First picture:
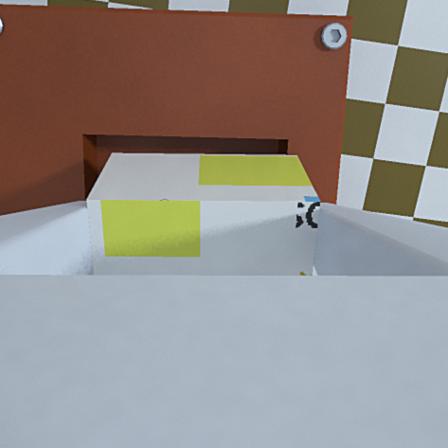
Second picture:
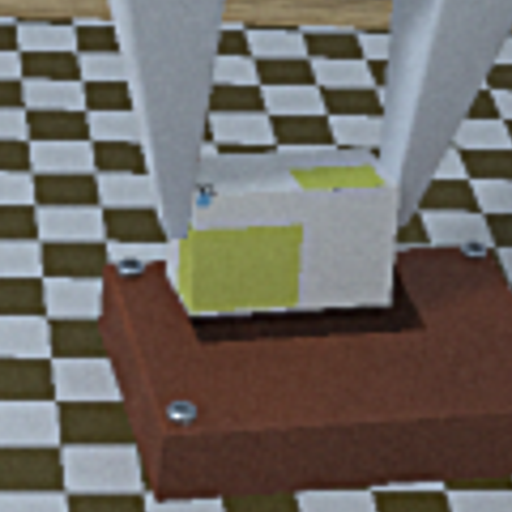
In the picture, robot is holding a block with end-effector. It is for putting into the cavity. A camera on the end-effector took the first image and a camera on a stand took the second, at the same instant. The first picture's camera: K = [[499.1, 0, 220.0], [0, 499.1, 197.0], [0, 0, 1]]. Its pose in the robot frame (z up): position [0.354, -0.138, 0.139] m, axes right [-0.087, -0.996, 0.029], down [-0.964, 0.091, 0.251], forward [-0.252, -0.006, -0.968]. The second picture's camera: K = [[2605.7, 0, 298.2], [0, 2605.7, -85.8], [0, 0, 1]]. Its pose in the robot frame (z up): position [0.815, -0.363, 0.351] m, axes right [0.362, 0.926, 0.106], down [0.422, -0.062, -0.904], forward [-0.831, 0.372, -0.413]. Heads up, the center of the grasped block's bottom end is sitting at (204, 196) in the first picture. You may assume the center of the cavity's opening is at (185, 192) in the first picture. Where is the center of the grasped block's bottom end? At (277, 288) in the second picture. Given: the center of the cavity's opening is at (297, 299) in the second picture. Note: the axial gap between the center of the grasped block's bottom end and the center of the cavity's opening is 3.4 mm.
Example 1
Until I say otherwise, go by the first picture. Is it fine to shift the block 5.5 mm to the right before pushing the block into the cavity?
Not yet. That move goes the wrong way. Swing the block's rear end 9.2° toward the top of the picture, pivoting on its leading end. Shift the block 5.5 mm to the left. Then push it straight in.
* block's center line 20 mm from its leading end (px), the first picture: (204, 229)
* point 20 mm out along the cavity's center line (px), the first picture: (182, 212)
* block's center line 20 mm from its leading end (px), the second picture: (282, 213)
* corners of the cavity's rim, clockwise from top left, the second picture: (170, 269), (390, 258), (427, 330), (198, 343)
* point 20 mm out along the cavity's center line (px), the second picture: (306, 230)
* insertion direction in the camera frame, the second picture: [-0.11, 0.90, 0.41]
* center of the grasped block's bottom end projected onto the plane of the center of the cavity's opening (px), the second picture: (275, 300)
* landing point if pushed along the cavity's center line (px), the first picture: (204, 193)

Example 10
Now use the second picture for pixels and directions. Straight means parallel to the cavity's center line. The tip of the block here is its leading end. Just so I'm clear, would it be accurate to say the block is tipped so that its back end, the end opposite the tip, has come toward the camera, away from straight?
No
